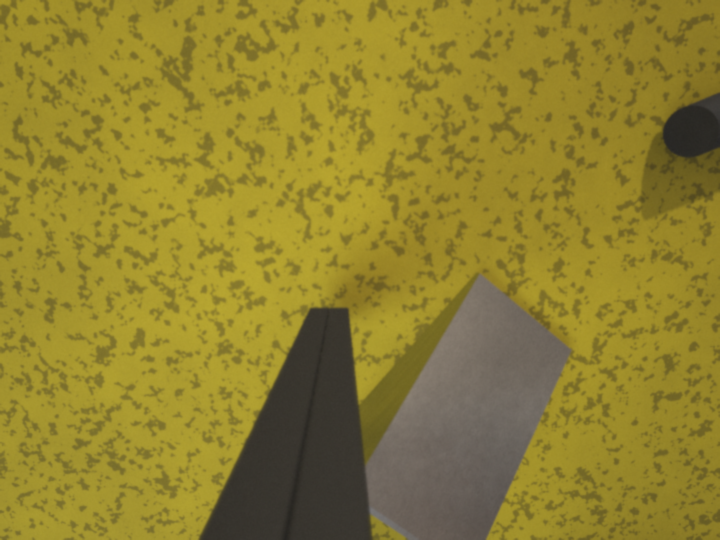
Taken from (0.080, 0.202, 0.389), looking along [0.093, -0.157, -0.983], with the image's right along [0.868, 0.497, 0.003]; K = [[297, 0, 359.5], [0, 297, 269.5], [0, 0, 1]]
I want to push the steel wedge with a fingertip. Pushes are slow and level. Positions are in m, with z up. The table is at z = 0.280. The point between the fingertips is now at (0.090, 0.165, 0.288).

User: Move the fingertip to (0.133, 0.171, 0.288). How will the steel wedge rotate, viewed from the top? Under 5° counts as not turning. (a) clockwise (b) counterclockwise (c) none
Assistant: a
